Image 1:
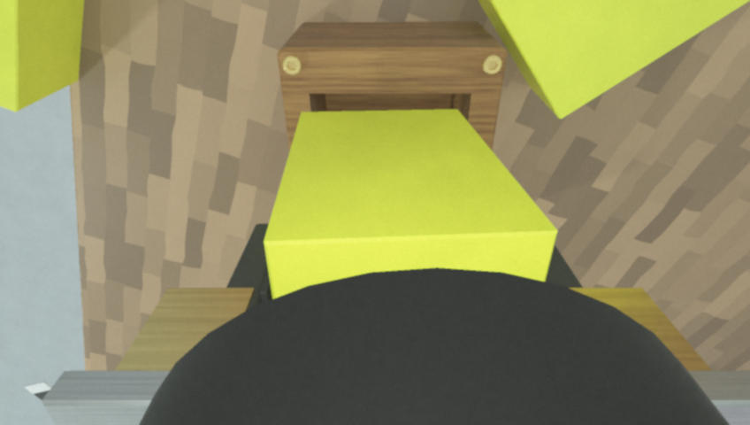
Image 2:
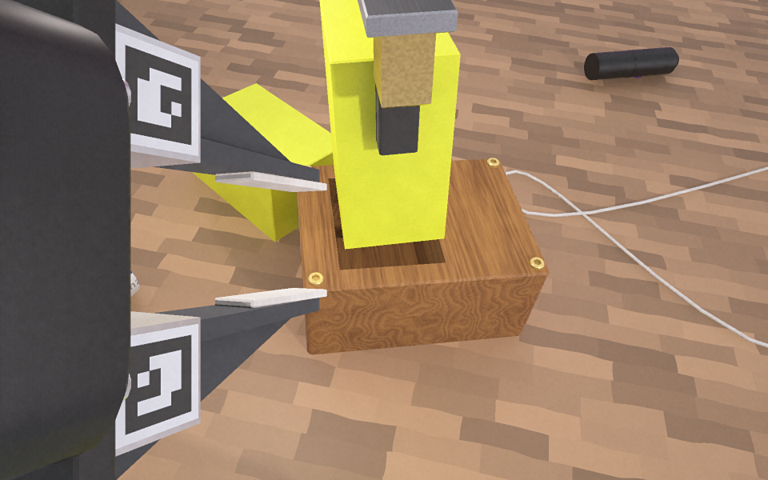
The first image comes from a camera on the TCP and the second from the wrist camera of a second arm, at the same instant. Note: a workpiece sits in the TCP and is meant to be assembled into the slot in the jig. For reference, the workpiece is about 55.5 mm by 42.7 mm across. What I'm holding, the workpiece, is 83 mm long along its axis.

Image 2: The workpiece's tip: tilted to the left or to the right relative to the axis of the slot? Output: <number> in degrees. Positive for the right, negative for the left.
5

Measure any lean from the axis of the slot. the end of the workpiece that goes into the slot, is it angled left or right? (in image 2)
right

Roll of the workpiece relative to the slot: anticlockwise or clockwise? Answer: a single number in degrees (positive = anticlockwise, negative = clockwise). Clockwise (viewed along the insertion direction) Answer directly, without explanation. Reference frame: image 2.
0

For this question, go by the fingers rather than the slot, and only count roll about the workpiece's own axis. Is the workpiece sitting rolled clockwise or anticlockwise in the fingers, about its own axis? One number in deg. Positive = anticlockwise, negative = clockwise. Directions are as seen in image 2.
0

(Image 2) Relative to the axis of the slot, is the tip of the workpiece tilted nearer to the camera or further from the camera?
nearer

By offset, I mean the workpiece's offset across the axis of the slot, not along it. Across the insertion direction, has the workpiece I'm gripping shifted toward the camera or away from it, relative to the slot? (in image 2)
It has shifted toward the camera.

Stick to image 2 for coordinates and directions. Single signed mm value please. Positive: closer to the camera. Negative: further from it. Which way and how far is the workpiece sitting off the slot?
4
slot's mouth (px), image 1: (389, 151)
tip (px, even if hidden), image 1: (379, 165)
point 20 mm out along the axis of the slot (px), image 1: (389, 175)
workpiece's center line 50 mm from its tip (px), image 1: (393, 236)
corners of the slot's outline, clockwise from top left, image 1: (309, 93), (471, 93), (458, 202), (319, 201)
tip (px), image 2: (385, 203)
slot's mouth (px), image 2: (383, 218)
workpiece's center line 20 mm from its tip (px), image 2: (385, 168)
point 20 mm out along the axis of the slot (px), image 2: (386, 187)
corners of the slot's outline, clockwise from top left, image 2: (328, 178), (420, 174), (445, 262), (339, 270)
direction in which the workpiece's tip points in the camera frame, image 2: [0.01, 0.73, 0.68]
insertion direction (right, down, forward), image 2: [-0.07, 0.68, 0.73]
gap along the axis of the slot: 13 mm
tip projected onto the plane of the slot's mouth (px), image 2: (383, 223)
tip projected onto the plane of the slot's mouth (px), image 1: (379, 150)

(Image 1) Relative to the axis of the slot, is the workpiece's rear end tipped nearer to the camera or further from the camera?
nearer

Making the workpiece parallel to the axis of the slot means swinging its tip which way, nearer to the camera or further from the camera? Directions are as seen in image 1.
nearer
